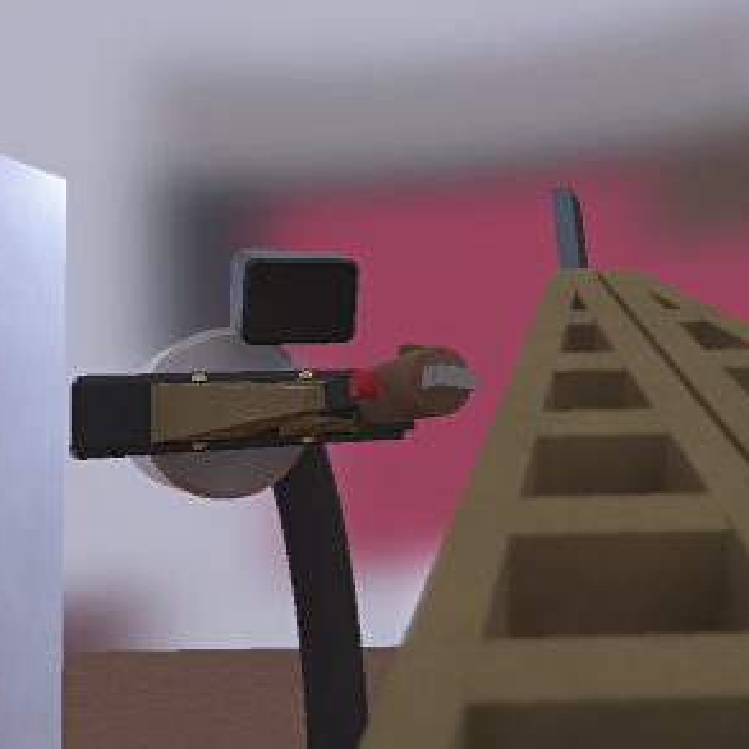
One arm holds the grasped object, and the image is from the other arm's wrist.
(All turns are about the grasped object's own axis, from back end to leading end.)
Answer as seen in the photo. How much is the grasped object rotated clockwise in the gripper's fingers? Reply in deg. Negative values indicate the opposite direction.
9

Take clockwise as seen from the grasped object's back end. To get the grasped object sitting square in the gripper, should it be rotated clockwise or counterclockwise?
Clockwise

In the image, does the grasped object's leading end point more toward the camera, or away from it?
Toward
